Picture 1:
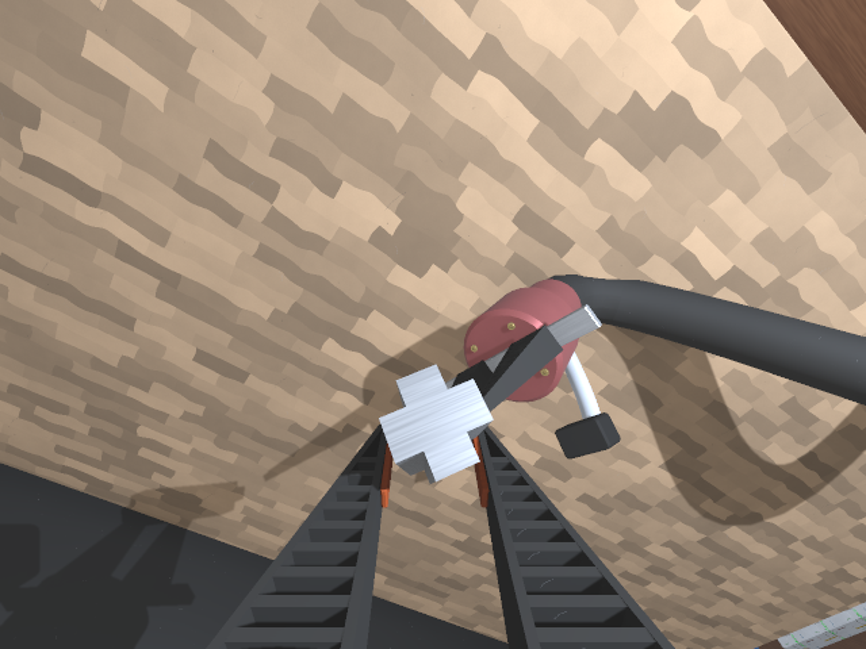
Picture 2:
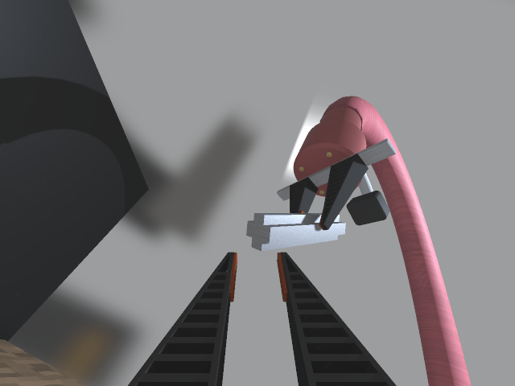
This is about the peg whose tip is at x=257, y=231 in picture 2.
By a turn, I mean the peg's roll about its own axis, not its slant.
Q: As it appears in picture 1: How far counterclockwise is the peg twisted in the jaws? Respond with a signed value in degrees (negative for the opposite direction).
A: 22.7
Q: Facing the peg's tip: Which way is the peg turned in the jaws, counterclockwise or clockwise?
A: Clockwise
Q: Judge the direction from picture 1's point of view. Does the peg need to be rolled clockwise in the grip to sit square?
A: Yes
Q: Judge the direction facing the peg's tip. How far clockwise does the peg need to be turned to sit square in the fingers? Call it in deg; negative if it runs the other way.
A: -22.7
